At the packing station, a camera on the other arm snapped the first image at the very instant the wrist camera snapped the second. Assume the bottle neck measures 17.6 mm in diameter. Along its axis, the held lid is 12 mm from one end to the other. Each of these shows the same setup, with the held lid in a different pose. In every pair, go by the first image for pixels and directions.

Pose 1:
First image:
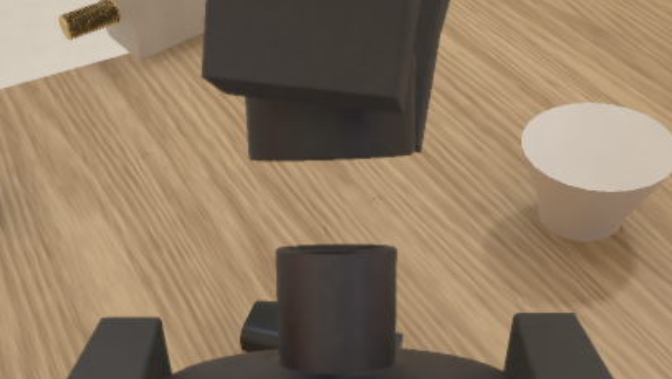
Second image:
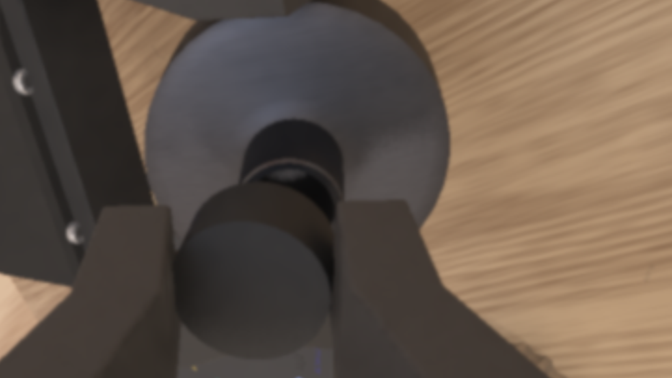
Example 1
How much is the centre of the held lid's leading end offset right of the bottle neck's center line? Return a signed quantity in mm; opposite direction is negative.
-1
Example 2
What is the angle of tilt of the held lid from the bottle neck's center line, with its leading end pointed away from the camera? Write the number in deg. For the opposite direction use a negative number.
+5
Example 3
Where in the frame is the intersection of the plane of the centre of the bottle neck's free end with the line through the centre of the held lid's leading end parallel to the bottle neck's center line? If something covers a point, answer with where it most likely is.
(332, 248)

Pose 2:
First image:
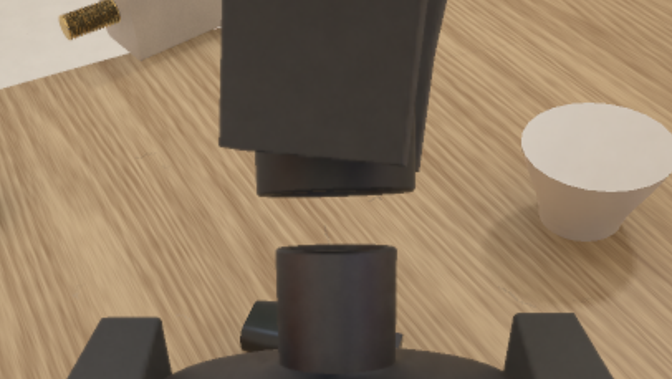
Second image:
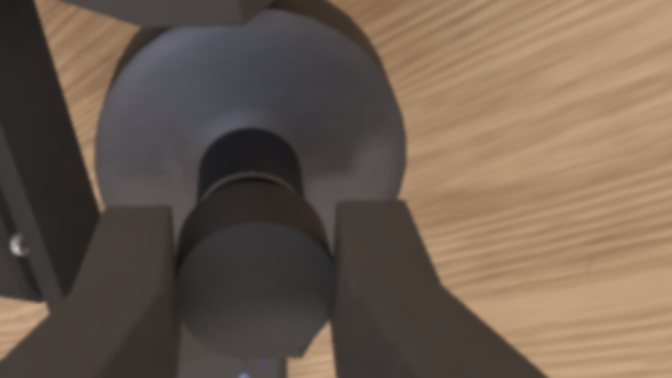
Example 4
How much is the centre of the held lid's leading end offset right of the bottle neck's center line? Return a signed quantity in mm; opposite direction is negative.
0
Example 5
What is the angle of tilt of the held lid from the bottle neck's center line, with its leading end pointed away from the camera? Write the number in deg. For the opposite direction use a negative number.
-2
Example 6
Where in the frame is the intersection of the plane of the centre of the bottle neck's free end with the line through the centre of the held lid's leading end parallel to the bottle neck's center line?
(336, 247)

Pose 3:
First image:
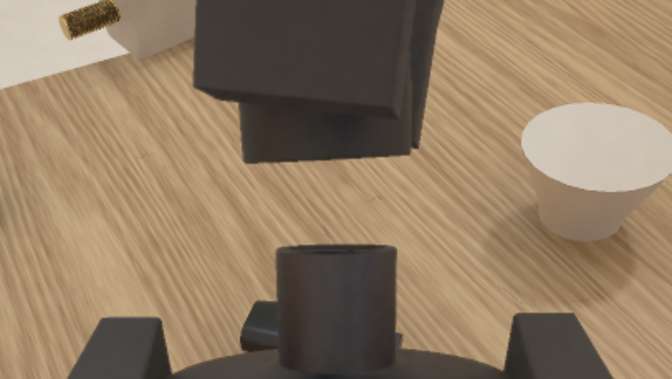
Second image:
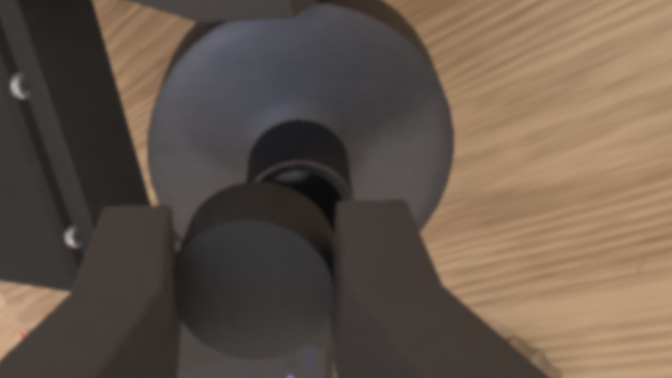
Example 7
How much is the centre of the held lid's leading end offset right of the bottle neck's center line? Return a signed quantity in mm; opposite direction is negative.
-1
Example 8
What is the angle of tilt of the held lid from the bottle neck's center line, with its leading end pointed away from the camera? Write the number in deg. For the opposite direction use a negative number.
+3
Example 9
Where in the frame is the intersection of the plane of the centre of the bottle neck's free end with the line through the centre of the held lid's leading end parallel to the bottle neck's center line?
(328, 250)

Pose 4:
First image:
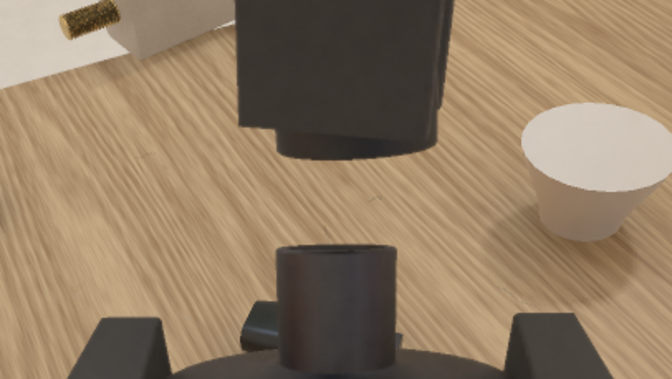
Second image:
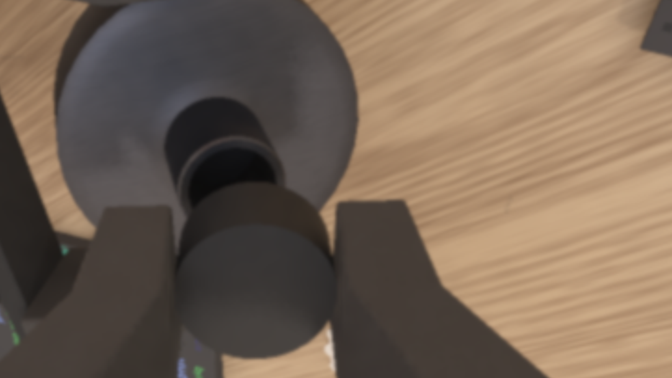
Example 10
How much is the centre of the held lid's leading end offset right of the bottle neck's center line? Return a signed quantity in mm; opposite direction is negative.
+3
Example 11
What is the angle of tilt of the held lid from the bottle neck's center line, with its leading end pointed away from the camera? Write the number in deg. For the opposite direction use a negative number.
+11
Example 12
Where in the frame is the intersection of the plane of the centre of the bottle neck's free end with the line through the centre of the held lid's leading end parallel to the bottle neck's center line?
(356, 247)
